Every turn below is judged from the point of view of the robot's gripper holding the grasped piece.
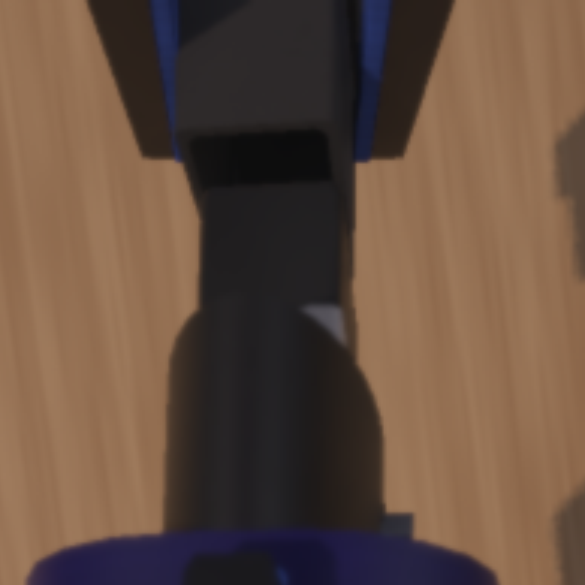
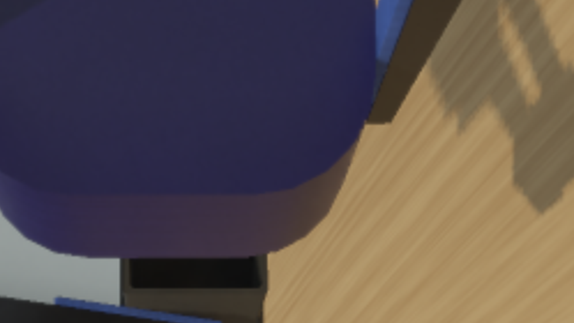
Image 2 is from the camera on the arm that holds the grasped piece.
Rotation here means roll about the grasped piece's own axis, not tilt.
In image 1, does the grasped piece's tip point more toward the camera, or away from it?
away
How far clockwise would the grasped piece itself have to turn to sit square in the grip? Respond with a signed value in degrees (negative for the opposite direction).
0.0
